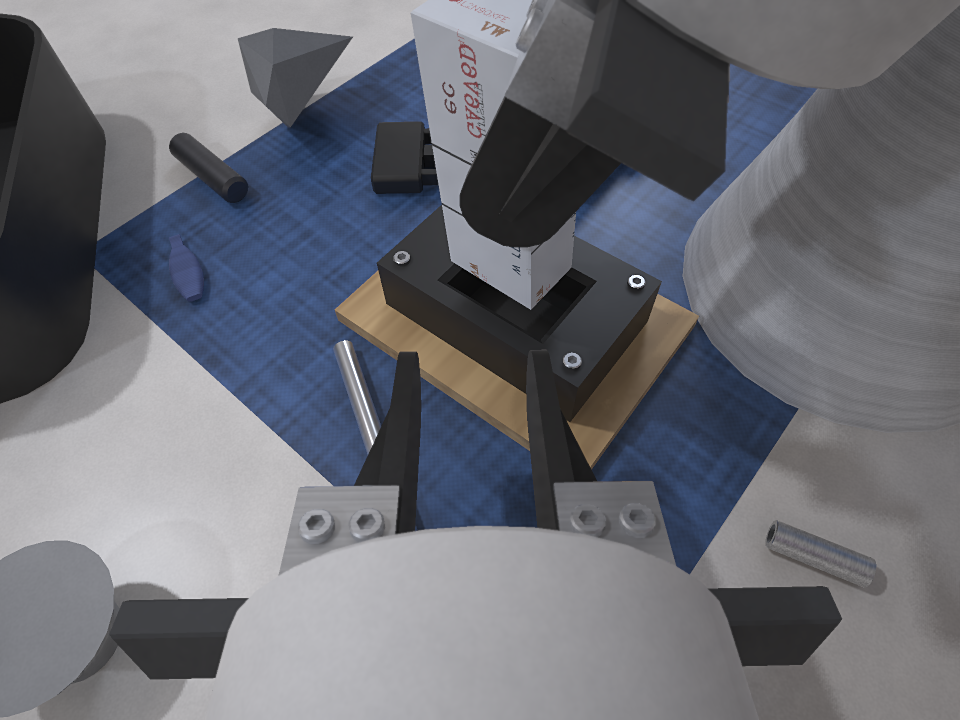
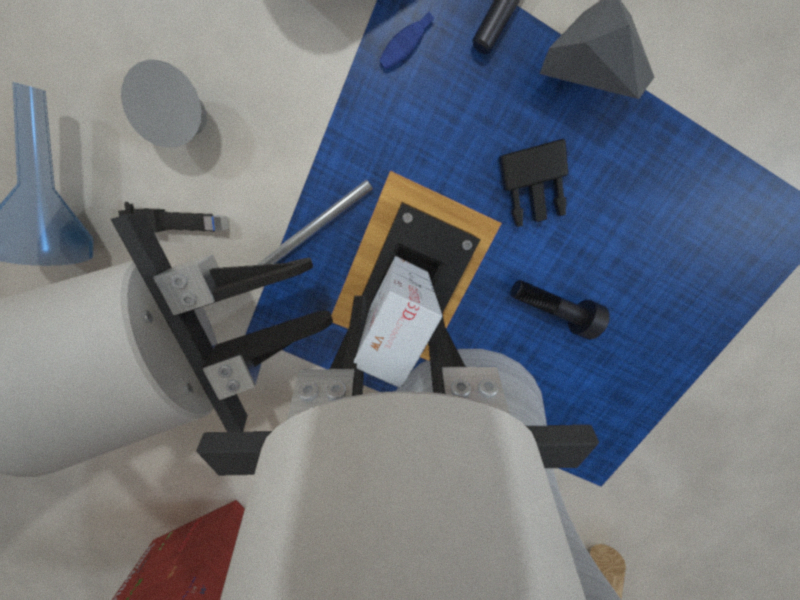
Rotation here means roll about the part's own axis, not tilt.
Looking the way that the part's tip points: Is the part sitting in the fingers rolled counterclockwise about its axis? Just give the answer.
no

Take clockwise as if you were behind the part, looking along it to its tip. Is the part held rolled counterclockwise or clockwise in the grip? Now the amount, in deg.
27 deg clockwise

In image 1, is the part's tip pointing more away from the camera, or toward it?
away
